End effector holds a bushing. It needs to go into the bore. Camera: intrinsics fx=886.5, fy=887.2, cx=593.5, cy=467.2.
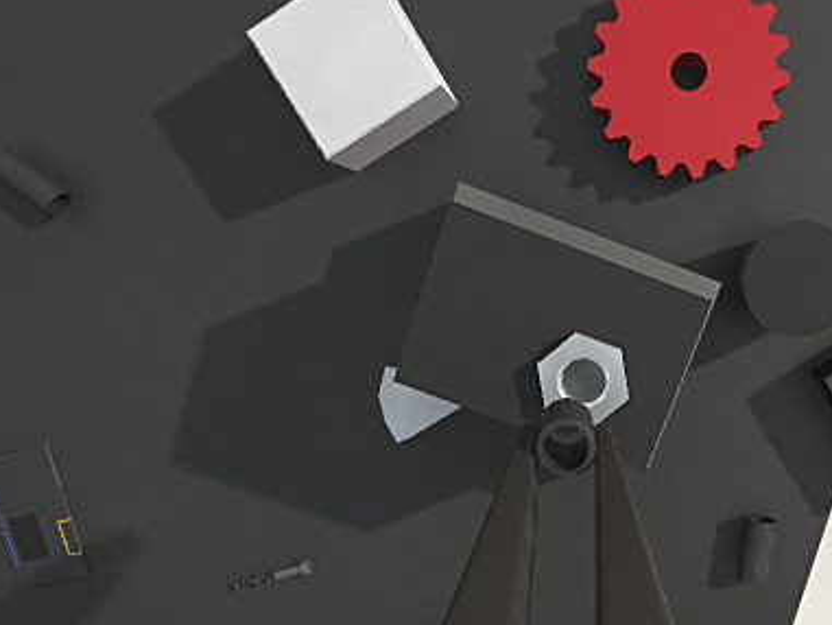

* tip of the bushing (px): [566, 424]
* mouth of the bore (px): [583, 381]
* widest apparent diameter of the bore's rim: 45 px
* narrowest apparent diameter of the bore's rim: 45 px
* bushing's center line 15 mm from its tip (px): [566, 441]
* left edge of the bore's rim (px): [560, 381]
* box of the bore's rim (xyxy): [560, 359, 605, 404]
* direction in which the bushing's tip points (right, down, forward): [-0.02, -0.25, 0.97]
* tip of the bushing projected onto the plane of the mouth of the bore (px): [572, 393]
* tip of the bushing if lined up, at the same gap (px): [580, 410]
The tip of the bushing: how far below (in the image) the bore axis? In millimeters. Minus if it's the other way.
3
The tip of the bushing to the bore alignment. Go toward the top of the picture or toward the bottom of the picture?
up
